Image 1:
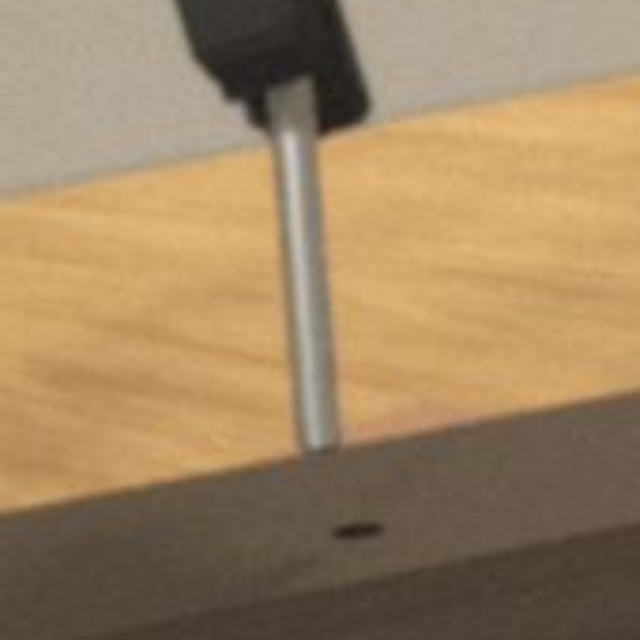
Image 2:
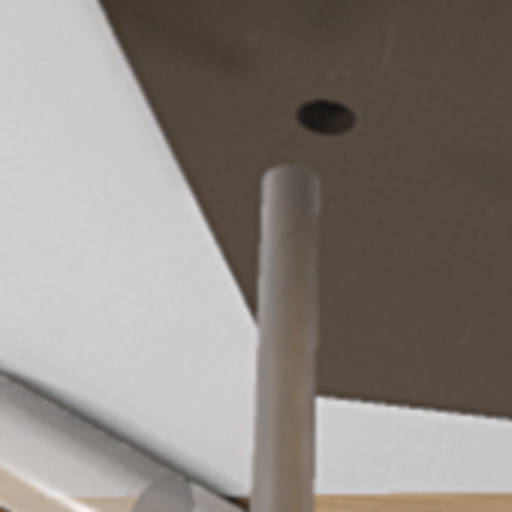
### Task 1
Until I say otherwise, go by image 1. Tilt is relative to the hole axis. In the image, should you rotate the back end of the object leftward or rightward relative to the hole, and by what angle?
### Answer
Leftward, 1.5°
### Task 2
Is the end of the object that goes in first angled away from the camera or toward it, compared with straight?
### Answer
toward
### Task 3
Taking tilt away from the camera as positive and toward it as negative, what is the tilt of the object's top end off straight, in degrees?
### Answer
+8.2°
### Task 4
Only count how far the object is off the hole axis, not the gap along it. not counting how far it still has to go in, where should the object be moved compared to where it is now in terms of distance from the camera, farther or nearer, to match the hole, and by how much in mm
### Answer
farther, 2.2 mm
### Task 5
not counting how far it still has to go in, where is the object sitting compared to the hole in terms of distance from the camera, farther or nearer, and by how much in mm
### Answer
nearer, 2.2 mm
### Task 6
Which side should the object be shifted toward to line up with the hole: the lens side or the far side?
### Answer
the far side
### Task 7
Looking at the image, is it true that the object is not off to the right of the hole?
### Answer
Yes
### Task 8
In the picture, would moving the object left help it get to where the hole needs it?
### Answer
No
